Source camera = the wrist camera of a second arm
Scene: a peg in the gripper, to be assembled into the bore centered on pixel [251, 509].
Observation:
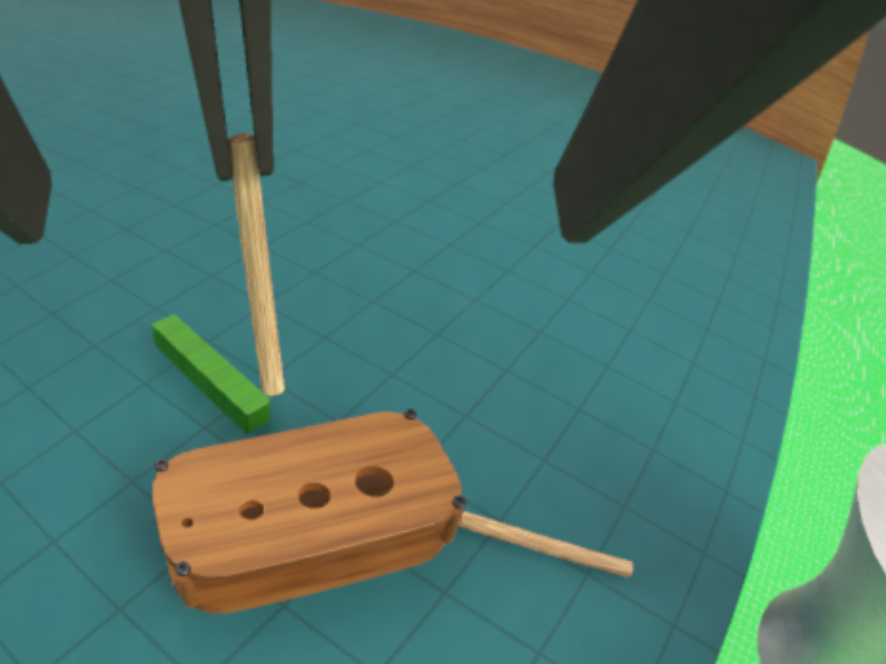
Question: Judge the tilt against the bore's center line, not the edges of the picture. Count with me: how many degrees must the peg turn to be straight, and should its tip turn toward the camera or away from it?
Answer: 8 degrees, away from the camera.
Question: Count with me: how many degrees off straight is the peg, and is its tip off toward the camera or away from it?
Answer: 8 degrees, toward the camera.
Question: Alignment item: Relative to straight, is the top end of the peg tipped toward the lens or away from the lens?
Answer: The top end is tipped 8° away from the lens.
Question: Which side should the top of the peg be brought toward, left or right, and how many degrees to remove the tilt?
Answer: Right, 5°
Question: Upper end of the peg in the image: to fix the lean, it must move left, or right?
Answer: right
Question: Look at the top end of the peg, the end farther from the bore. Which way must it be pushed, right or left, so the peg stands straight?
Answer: Right
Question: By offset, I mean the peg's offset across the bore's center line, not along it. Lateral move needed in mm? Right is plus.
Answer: -8 mm
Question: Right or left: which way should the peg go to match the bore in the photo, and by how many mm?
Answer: Left, 8 mm
